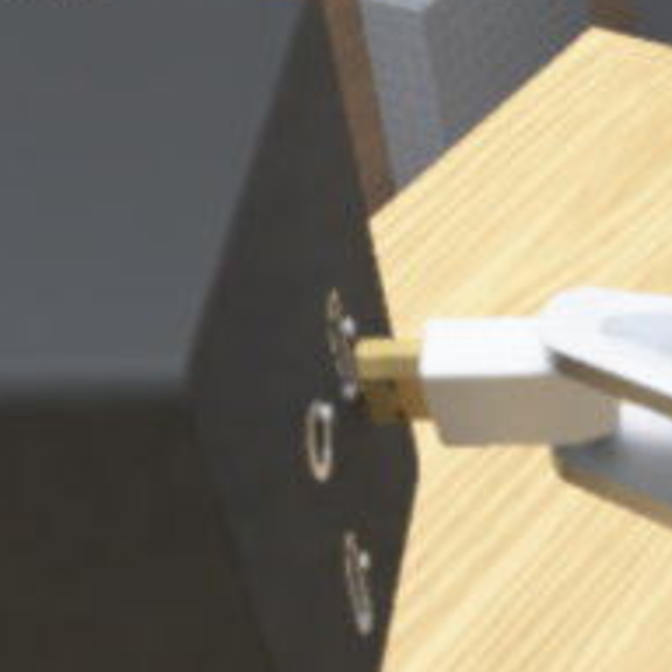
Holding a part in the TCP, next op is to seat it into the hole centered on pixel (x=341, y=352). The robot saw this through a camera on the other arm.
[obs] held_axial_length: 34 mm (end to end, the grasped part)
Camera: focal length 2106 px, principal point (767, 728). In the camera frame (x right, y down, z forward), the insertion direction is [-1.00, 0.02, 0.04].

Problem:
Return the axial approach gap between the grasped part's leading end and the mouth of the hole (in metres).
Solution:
0.002
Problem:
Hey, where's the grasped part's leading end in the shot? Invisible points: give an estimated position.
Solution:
(366, 387)
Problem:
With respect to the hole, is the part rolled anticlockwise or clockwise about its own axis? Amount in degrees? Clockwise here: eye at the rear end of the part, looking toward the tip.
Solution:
13.8° anticlockwise
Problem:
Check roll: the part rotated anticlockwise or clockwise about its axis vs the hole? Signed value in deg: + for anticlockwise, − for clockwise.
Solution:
13.8
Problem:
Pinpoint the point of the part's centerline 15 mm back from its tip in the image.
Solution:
(477, 384)
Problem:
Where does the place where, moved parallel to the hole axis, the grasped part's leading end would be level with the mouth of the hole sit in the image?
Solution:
(355, 387)
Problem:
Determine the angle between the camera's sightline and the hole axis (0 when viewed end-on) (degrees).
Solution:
76.5
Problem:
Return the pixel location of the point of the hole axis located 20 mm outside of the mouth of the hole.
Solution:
(493, 348)
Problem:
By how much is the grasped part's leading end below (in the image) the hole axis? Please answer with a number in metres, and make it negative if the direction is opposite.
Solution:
0.005
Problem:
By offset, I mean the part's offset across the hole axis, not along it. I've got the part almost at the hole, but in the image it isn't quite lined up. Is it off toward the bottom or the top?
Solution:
bottom
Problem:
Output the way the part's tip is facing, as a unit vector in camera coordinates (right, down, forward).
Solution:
[-1.00, 0.02, 0.04]
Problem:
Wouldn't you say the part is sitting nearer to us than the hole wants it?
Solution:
No
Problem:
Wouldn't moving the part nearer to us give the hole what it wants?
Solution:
Yes
